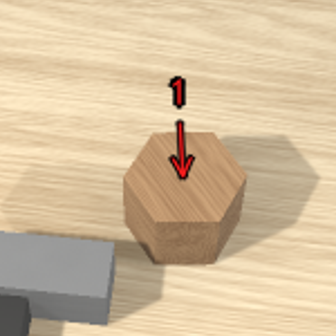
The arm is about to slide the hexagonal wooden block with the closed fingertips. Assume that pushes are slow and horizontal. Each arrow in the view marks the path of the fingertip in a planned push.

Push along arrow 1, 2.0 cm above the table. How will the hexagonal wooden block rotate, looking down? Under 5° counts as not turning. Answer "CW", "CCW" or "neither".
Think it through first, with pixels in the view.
The push goes from (180, 123) to (183, 176).
In the view, it goes mostly down.
The center of mass is at (183, 199).
The push's line passes through the center of mass.
Pushing down, through the center of mass, slides it with almost no turn.
Answer: neither
